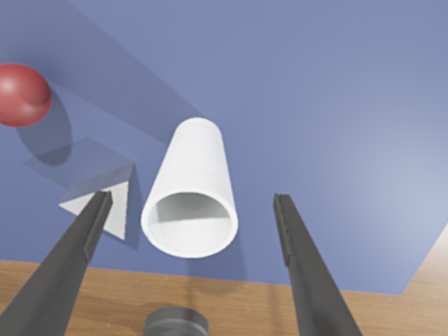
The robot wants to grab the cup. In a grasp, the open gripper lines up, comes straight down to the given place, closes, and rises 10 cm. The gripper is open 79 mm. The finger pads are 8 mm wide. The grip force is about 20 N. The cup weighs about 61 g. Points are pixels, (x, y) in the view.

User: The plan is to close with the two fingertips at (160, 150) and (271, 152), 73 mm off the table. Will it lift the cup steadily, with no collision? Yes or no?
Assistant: No
